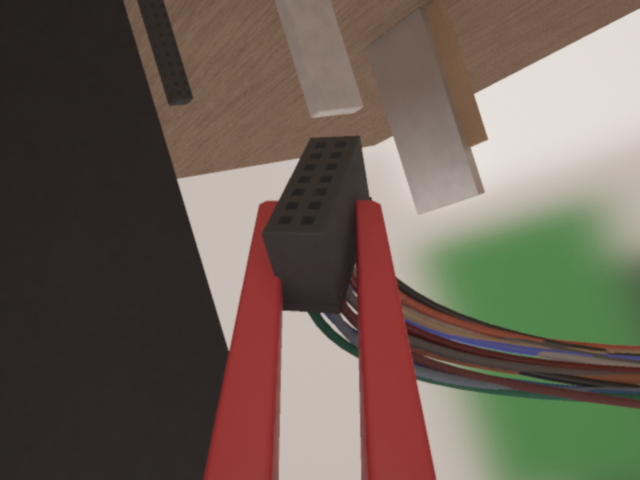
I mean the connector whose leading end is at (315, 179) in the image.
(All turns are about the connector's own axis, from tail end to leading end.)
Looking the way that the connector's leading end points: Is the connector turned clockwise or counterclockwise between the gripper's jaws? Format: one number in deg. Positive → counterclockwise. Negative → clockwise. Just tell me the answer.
14
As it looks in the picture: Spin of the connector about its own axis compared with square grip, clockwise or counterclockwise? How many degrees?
14 degrees clockwise
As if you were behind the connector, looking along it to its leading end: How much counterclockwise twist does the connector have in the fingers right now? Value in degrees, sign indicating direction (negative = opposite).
14
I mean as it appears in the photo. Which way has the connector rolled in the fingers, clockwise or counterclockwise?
clockwise
